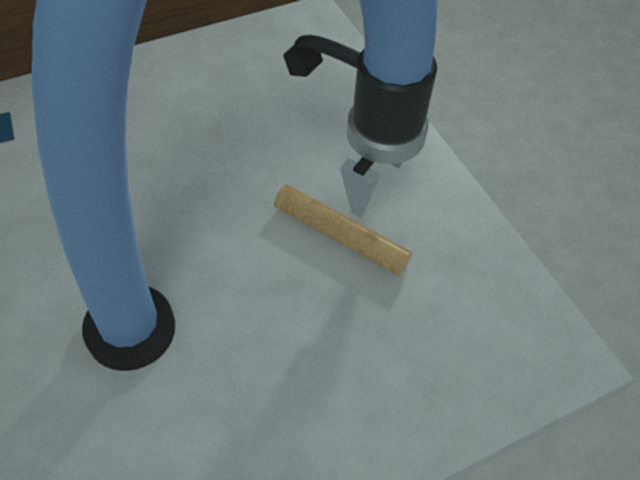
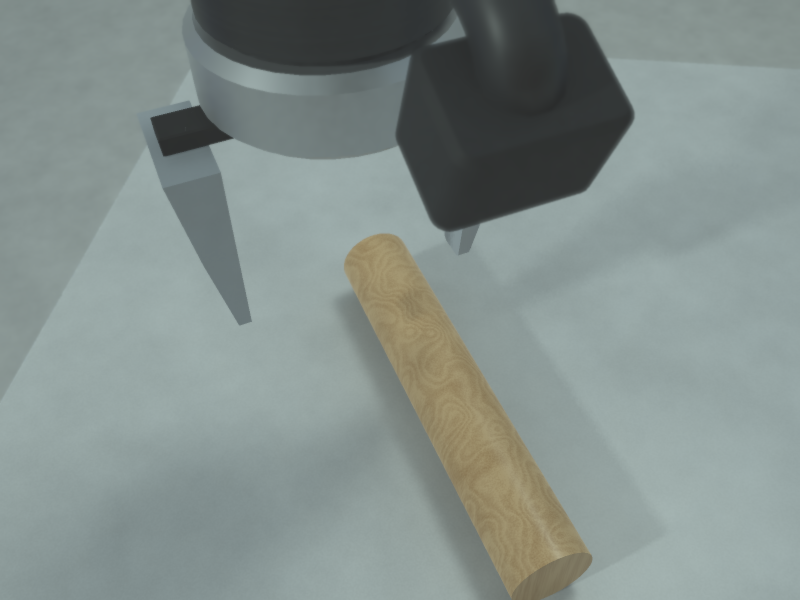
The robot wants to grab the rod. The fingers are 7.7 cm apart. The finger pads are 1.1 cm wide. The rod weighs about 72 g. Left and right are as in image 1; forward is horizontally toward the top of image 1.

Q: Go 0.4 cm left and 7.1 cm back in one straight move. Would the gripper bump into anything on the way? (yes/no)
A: no
